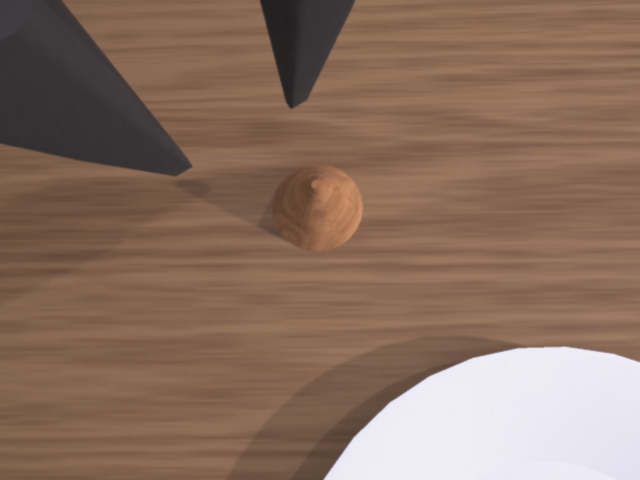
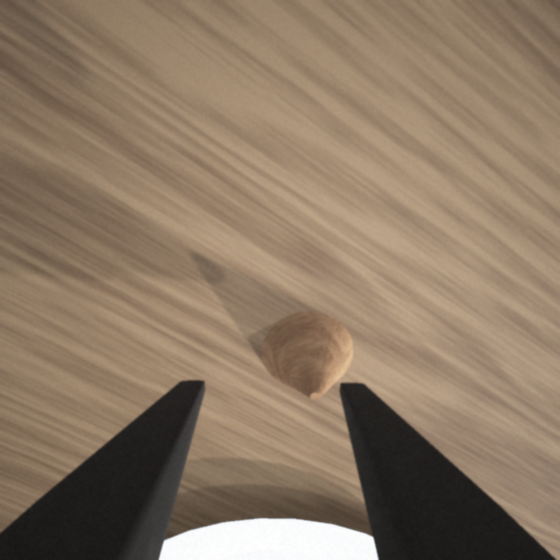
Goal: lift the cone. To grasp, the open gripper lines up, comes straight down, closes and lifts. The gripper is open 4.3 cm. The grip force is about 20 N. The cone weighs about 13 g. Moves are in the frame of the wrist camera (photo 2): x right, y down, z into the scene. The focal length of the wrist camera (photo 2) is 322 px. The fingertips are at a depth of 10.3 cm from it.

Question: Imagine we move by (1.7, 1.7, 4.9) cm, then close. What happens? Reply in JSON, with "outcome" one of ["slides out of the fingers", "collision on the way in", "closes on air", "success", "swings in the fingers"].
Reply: {"outcome": "slides out of the fingers"}
